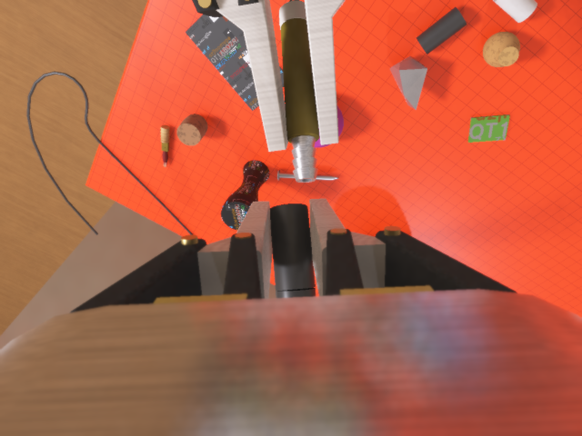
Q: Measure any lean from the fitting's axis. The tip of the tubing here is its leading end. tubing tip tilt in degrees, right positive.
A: -2

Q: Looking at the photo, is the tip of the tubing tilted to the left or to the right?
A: To the left.

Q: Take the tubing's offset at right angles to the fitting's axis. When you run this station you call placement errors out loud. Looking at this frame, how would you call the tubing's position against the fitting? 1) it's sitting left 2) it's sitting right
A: 1
